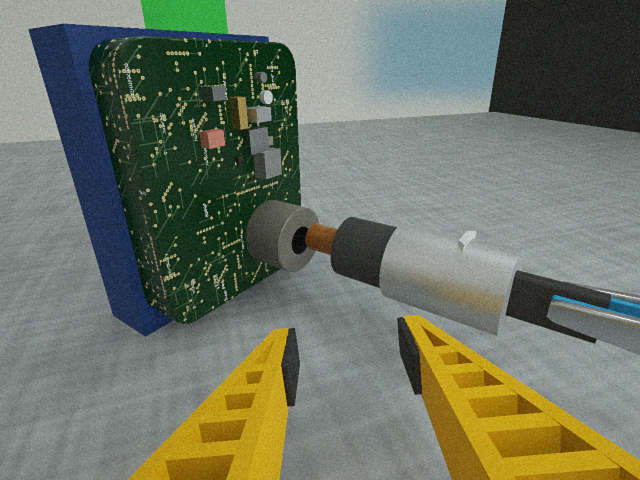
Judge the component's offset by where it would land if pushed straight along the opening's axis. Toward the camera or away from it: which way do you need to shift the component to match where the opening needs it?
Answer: Toward
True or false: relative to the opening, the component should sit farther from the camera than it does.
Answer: False
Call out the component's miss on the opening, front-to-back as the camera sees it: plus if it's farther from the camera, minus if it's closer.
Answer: +4.3 mm
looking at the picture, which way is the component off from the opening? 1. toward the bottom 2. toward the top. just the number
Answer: 2
